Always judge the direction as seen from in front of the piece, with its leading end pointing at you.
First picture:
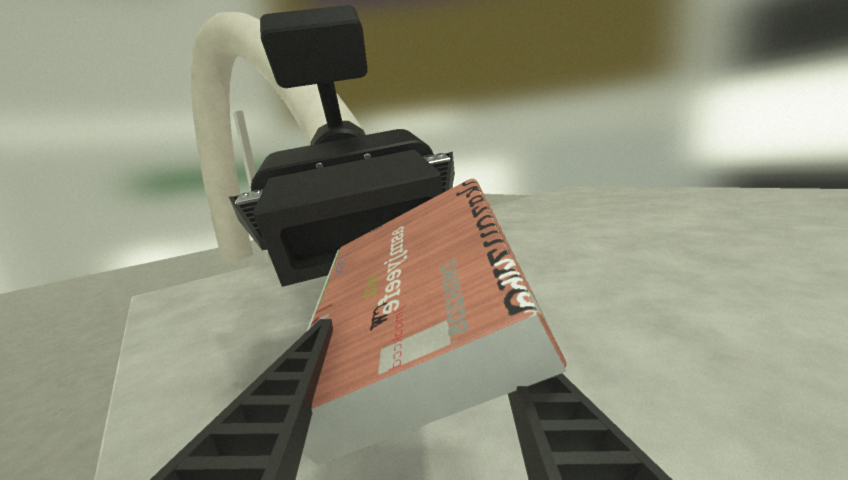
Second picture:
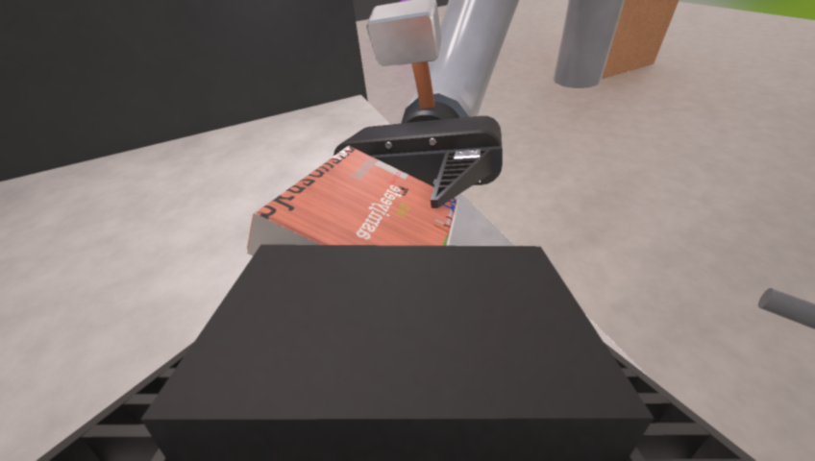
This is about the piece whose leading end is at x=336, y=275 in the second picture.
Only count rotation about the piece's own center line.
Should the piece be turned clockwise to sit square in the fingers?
no

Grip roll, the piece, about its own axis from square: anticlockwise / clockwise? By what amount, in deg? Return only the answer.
clockwise, 30.3 degrees

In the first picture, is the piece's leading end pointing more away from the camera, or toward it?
away
